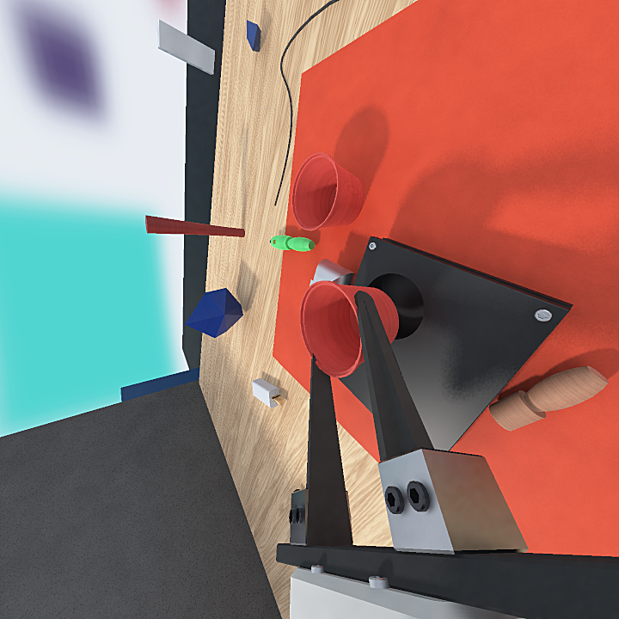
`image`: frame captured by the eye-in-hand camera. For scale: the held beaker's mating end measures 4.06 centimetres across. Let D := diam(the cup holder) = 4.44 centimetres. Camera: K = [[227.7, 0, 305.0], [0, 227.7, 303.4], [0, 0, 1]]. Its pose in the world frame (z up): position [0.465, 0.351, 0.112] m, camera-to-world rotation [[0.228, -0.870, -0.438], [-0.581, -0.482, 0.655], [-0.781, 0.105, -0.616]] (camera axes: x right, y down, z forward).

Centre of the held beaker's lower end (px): (371, 318)
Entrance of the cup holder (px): (390, 306)
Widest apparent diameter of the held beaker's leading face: 62 px
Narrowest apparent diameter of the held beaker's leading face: 47 px
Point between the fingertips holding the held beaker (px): (338, 323)
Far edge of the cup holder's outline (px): (364, 312)
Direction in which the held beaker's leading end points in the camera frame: [0.83, -0.13, 0.54]
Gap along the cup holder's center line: 0.0121 m
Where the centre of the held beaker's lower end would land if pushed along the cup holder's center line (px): (382, 315)
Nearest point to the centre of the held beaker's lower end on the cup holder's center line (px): (379, 308)
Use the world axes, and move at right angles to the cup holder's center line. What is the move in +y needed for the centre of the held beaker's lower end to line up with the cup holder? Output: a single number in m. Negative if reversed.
-0.0027
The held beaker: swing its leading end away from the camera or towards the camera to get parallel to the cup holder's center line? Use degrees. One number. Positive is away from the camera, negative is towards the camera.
6
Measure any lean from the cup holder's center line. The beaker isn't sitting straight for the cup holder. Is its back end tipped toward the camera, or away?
Away
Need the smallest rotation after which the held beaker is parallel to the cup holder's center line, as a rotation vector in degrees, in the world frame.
[4, 4, 0]
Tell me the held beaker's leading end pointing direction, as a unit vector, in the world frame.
[0.07, -0.07, -1.00]
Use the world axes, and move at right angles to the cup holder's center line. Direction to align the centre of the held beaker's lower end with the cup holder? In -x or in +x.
+x
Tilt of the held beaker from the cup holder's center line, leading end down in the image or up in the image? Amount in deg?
0°
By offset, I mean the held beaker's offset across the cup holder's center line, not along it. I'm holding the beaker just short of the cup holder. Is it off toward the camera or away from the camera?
It's off away from the camera.
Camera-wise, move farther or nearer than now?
Nearer
